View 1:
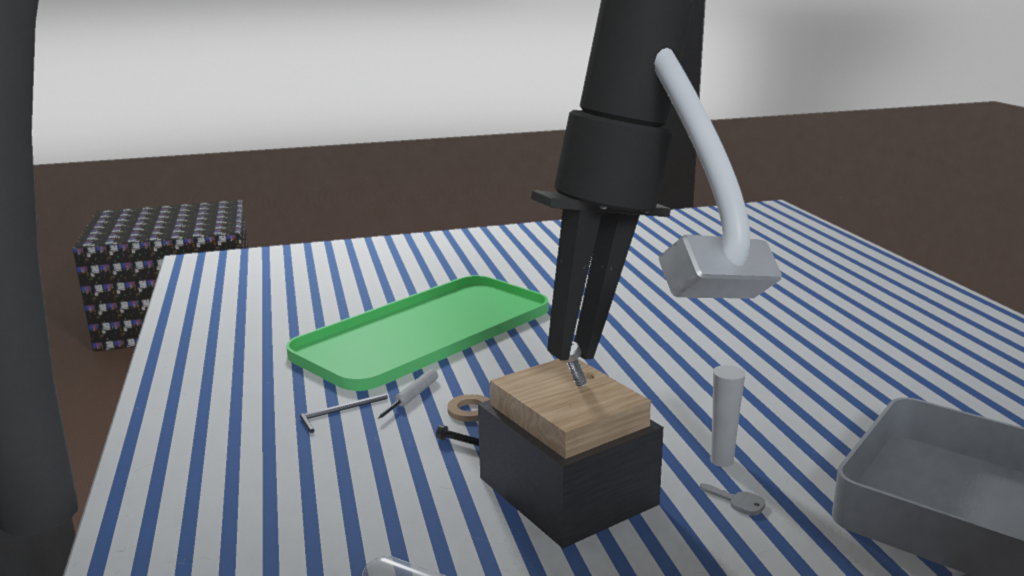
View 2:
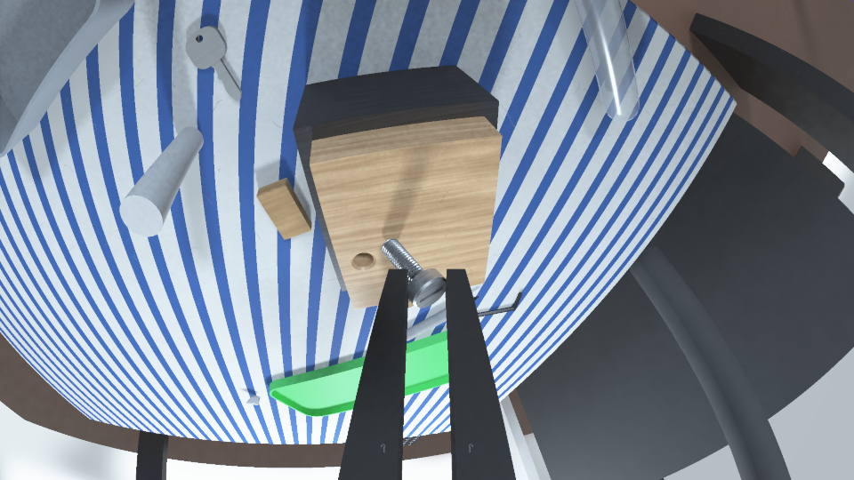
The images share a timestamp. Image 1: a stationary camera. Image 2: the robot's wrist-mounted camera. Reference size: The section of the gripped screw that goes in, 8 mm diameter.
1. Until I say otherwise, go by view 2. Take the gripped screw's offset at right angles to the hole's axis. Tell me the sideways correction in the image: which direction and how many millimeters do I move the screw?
Left, 11.8 mm
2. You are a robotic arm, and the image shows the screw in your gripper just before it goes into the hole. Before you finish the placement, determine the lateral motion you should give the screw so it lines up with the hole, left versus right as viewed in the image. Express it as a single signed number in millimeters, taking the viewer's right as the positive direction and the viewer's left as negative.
-11.8 mm
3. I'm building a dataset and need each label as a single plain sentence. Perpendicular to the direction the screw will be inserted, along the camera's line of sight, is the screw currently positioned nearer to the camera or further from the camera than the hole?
It is positioned nearer to the camera.
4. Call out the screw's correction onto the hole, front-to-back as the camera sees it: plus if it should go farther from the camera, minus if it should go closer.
+8.6 mm
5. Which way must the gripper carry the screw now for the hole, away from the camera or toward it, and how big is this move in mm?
Away from the camera, 8.6 mm.
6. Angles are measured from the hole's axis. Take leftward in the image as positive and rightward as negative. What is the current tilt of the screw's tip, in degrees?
22°
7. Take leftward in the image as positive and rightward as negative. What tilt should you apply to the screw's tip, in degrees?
-22°
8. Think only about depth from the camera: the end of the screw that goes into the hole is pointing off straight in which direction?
Toward the camera
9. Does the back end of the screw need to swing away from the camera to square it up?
No
